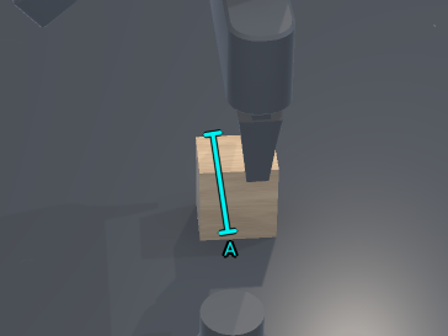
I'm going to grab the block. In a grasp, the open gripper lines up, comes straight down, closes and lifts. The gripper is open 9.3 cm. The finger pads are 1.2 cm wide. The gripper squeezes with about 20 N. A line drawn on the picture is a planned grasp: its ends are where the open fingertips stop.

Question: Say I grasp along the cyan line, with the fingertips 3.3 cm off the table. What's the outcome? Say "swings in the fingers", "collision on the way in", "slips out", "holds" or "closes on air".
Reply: holds
